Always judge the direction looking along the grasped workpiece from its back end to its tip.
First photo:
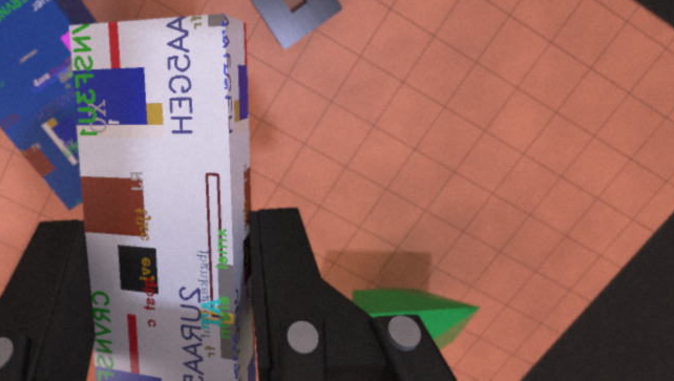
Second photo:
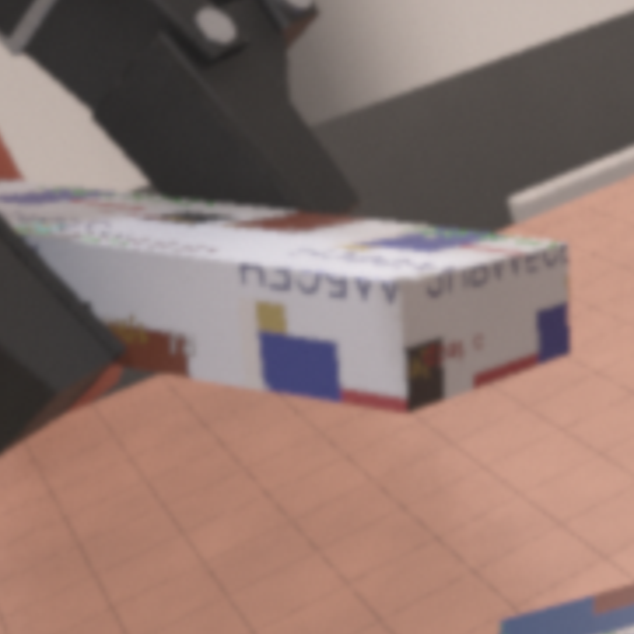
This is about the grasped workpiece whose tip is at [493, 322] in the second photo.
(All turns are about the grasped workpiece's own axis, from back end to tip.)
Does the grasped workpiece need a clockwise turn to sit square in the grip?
yes

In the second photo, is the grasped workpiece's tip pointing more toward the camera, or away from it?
toward

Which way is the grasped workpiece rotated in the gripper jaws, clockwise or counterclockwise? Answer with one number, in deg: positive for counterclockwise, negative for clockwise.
16
